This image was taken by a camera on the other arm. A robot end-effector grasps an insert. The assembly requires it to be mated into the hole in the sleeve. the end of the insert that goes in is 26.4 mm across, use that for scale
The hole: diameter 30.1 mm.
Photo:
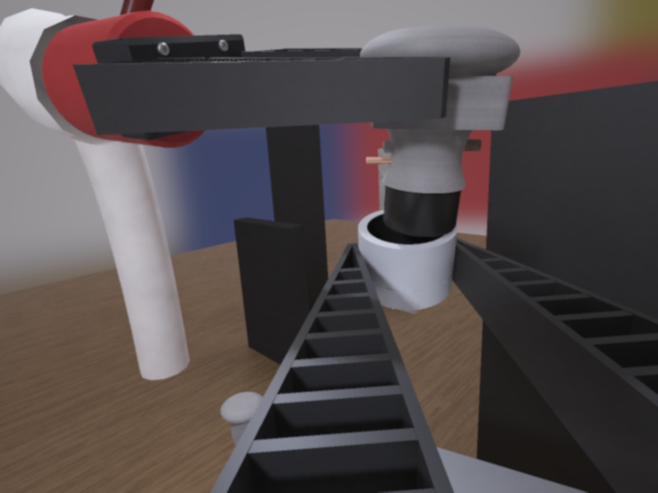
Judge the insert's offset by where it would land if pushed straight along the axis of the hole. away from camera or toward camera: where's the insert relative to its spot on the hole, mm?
toward camera, 1.6 mm
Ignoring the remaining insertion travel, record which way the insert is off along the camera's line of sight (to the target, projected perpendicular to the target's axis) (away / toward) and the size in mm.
Toward, 1.6 mm
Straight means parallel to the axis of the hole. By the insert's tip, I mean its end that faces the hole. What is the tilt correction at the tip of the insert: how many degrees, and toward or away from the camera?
5.8° away from the camera
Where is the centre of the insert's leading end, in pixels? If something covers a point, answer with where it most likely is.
[418, 224]
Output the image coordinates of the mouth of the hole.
[406, 226]
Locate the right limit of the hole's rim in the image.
[447, 227]
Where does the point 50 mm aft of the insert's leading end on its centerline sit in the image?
[434, 76]
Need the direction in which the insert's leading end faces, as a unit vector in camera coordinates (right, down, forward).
[0.00, 0.92, 0.39]
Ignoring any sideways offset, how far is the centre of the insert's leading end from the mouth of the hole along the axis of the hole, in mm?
1.6 mm
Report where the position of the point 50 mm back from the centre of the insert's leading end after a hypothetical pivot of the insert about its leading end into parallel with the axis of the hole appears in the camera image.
[425, 77]
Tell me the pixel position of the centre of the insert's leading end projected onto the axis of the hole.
[406, 222]
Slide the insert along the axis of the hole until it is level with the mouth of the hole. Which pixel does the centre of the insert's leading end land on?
[418, 228]
